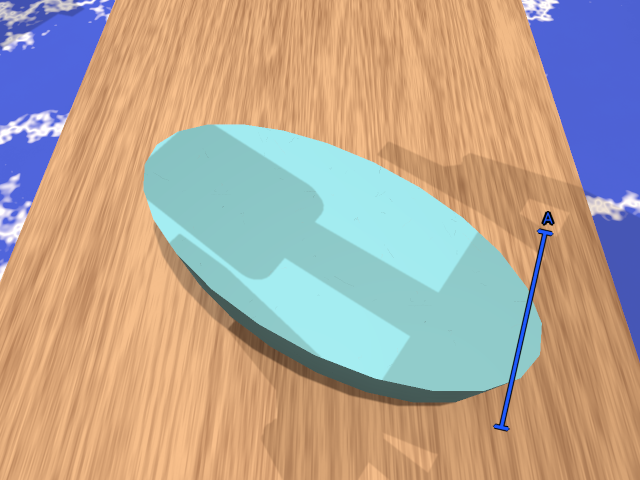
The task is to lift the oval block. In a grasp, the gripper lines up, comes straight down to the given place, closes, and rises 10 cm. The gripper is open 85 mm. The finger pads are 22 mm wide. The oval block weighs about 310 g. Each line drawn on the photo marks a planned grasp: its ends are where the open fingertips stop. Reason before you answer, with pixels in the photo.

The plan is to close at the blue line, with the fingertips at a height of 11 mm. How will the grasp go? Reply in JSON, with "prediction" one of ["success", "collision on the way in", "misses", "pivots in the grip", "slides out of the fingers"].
Open fingertips: (501, 427) and (545, 232)
Way in: clear.
The fingers overlap it by 21 mm from their tips.
They meet a corner or a slope.
That's too steep for friction to hold.
Answer: {"prediction": "slides out of the fingers"}
